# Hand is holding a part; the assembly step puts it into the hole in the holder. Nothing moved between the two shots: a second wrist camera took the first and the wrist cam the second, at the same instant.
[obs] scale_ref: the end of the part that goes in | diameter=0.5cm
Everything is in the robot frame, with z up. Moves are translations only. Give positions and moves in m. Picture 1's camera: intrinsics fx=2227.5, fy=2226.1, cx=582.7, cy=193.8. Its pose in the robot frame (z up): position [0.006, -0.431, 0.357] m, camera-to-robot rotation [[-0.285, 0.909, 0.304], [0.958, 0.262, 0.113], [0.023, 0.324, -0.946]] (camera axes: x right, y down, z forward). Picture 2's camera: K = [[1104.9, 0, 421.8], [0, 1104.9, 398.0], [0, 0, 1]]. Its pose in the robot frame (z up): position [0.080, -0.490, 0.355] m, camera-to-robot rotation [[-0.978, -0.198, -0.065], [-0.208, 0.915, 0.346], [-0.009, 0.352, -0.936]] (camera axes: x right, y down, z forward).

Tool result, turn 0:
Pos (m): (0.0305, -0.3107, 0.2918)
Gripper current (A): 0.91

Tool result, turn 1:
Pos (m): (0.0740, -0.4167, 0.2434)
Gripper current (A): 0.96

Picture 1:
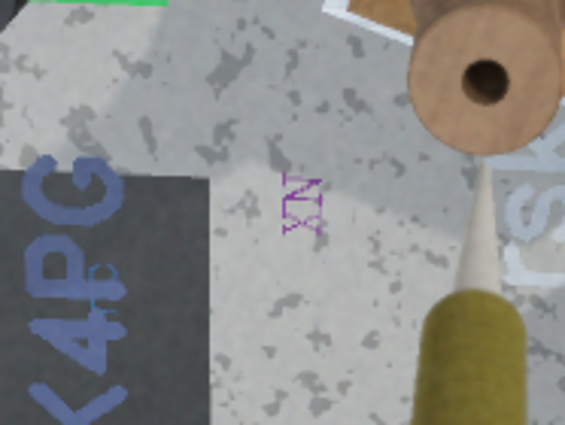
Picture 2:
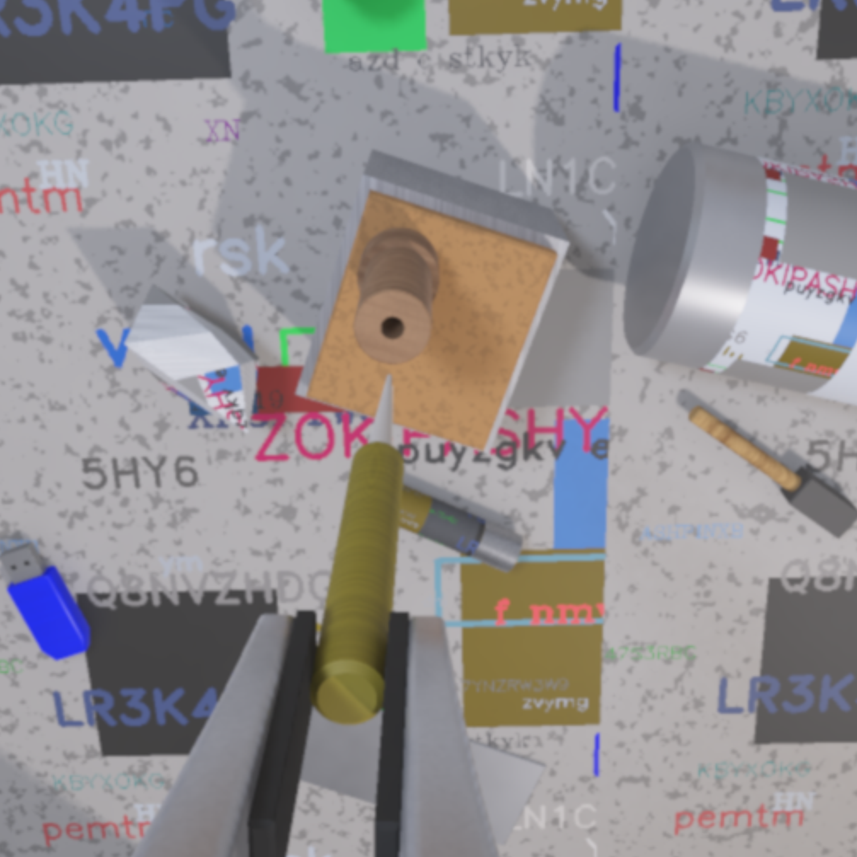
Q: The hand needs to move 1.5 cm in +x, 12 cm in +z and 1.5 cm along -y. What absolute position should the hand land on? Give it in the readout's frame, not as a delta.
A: (0.0890, -0.4317, 0.3634)
